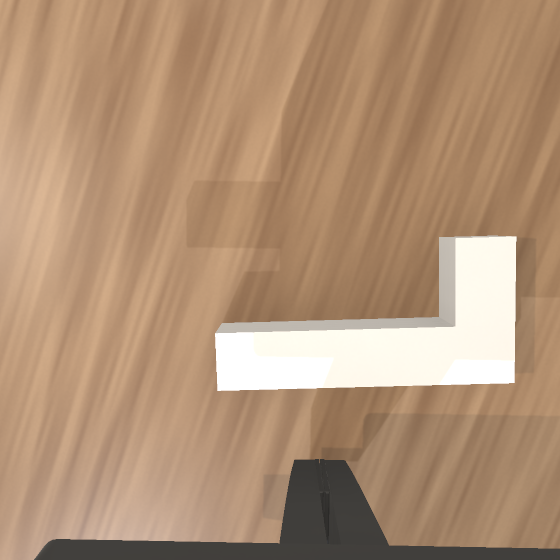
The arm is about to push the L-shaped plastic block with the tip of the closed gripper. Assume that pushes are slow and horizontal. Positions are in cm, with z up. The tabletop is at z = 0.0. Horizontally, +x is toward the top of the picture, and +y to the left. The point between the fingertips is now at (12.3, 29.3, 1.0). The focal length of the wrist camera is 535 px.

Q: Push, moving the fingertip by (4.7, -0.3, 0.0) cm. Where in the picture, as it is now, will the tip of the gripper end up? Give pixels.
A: (331, 318)

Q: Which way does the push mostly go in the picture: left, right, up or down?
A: up

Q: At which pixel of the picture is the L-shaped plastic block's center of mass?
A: (386, 335)

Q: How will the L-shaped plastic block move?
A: It slides, and turns clockwise by about 30° (seen from above).
